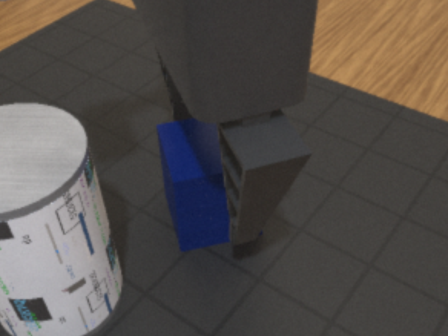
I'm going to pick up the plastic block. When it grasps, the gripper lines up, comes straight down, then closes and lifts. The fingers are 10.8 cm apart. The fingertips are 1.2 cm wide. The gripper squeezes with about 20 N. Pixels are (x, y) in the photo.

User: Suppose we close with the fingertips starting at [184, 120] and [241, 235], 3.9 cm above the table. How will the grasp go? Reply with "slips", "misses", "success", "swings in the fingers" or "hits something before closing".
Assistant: success
